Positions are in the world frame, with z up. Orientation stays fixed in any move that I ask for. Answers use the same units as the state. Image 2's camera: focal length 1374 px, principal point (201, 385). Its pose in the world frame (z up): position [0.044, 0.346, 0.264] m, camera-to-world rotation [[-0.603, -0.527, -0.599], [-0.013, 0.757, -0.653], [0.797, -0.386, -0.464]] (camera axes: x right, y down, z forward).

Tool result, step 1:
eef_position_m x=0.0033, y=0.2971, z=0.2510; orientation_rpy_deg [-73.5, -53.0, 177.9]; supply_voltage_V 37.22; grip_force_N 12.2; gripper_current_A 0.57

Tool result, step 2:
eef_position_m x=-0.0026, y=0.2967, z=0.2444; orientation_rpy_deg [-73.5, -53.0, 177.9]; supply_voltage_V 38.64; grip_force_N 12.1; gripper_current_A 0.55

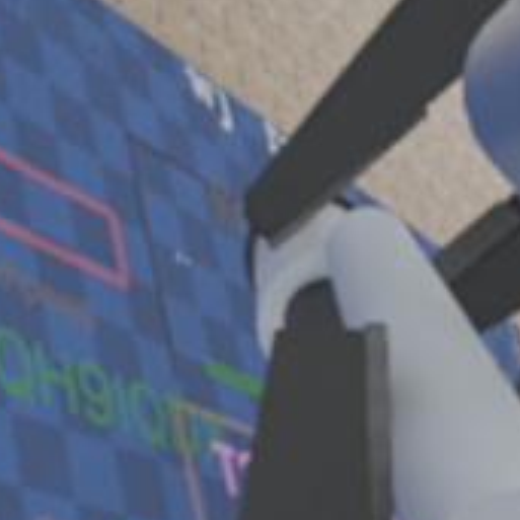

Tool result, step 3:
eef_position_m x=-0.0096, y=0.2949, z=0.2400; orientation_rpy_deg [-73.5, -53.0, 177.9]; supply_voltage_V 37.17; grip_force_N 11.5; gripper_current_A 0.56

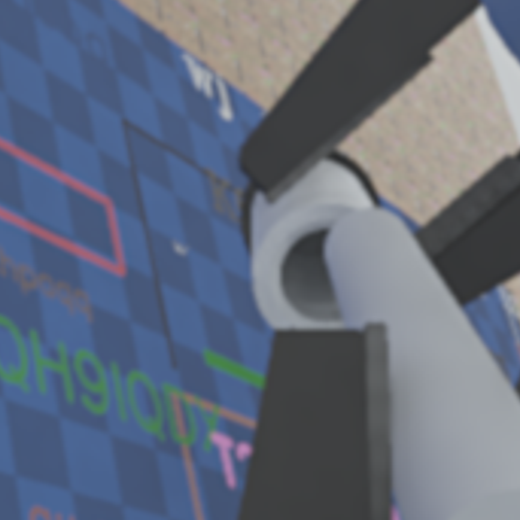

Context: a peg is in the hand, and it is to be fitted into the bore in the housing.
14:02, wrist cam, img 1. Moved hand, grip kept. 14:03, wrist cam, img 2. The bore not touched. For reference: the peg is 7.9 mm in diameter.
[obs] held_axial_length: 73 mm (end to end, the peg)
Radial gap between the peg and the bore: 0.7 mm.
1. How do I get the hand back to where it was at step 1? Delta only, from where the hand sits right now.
x=0.0129, y=0.0022, z=0.0110
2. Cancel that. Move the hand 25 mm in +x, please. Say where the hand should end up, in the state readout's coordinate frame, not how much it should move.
x=0.0154, y=0.2949, z=0.2400
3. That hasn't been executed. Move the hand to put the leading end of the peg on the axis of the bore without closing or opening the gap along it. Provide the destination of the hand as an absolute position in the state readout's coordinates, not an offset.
x=-0.0097, y=0.2966, z=0.2356
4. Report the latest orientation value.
[-73.5, -53.0, 177.9]
